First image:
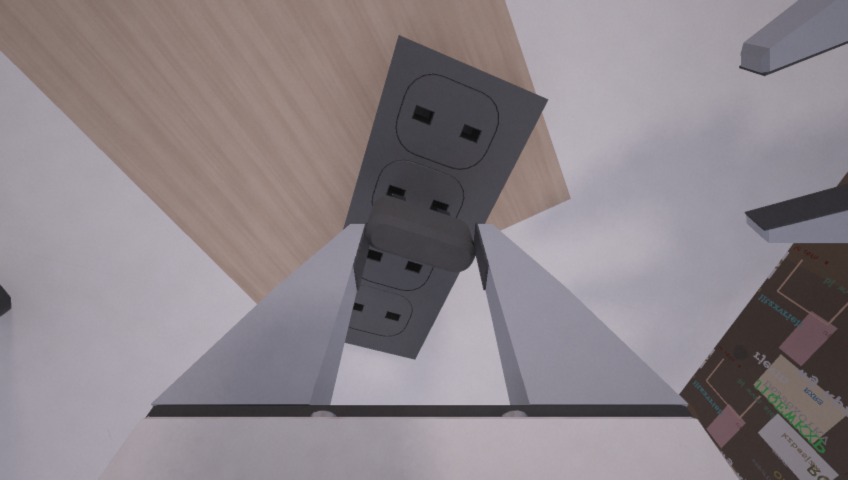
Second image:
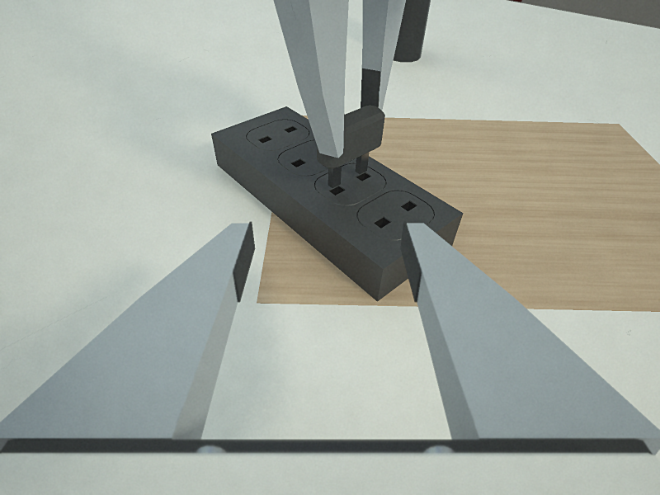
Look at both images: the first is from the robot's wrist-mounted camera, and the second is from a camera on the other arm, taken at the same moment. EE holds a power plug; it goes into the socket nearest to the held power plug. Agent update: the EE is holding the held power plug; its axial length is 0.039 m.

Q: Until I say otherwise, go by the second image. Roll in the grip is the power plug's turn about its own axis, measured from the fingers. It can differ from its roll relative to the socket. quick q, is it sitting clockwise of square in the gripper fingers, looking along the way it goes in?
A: yes
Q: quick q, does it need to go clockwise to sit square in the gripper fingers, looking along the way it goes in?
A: no
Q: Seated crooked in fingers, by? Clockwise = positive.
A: +20°
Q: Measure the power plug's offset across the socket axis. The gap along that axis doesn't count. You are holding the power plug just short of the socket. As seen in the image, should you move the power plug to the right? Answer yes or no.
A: Yes
